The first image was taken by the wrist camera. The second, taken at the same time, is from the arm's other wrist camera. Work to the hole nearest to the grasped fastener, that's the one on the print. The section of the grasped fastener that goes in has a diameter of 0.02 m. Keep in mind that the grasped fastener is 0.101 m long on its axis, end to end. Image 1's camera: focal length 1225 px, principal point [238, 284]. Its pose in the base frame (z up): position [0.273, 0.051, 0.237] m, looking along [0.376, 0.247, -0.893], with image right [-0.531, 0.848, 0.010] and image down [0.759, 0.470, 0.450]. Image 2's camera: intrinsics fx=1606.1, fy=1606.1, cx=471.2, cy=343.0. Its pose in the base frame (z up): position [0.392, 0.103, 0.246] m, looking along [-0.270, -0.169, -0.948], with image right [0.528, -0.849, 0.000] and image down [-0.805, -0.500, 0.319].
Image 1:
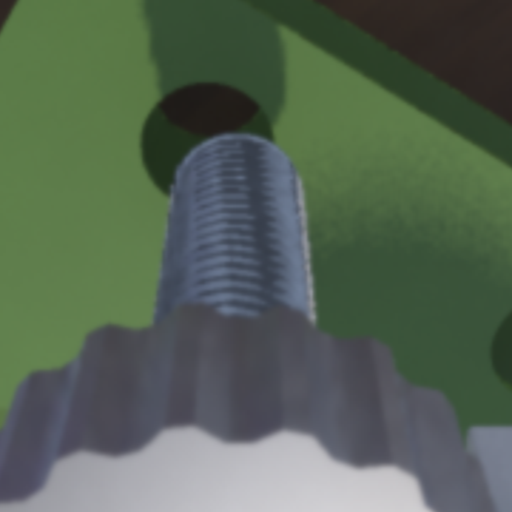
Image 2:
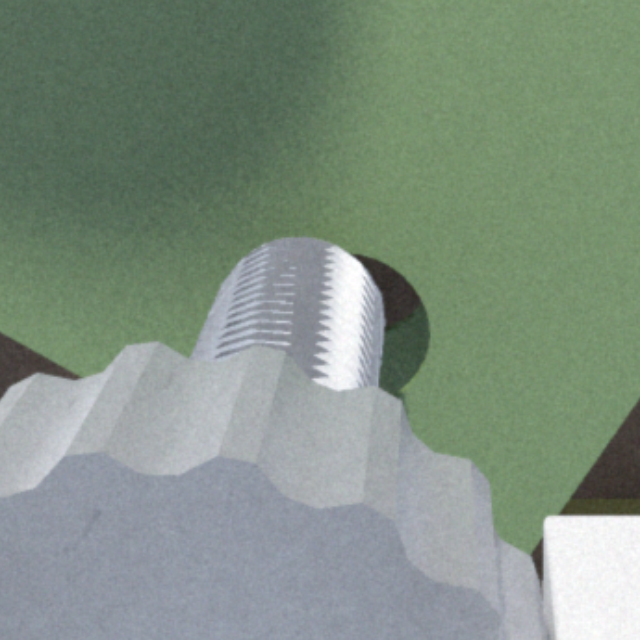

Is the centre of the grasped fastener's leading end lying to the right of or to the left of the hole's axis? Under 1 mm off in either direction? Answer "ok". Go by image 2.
Left
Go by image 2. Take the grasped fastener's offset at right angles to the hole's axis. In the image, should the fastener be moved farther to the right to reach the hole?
Yes
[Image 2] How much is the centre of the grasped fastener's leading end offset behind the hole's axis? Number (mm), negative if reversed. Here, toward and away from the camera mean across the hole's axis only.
-3
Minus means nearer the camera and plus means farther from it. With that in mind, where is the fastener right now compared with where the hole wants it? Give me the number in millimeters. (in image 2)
-3 mm
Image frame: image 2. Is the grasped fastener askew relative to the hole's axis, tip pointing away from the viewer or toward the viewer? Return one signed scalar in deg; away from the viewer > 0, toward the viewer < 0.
0
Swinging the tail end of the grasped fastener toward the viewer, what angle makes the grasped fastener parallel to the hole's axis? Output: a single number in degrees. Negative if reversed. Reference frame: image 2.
0
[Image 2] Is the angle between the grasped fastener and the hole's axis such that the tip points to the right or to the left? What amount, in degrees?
1° left
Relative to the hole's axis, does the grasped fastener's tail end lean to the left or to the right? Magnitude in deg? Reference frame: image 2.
1° right
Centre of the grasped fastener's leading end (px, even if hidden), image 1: [237, 191]
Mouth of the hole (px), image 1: [207, 147]
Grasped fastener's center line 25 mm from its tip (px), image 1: [235, 263]
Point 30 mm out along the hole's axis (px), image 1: [204, 226]
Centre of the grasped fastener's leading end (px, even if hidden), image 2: [301, 314]
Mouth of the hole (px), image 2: [345, 334]
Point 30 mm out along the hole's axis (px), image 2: [324, 423]
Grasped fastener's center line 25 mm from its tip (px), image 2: [282, 386]
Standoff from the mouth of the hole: 7 mm
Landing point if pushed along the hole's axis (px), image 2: [306, 298]
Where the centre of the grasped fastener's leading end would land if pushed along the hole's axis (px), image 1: [237, 175]
